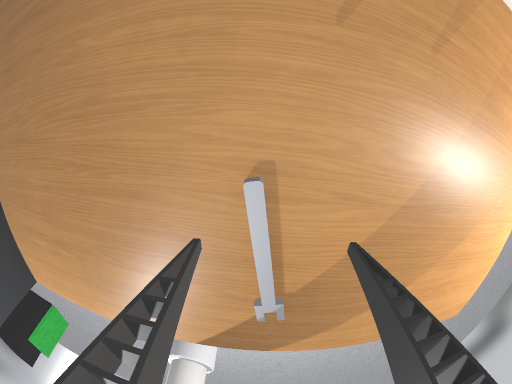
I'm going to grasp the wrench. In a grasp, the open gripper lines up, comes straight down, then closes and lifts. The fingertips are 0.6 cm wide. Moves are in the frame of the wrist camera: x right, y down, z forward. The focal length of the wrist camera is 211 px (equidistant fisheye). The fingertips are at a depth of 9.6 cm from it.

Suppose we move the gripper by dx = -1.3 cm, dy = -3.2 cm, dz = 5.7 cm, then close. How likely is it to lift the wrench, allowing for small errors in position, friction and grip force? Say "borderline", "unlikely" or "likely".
borderline

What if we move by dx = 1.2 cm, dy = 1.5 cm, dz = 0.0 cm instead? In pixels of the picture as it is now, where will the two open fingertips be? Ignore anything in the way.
(226, 273) and (365, 272)

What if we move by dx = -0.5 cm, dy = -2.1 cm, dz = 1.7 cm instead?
(200, 199) and (330, 204)

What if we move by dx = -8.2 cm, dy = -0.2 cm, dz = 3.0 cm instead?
(106, 222) and (196, 232)

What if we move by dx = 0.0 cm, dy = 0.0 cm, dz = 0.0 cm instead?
(201, 243) and (348, 247)

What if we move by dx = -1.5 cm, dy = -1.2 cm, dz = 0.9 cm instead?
(178, 215) and (316, 221)

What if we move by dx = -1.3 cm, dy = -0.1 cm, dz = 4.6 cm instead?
(199, 225) and (303, 230)
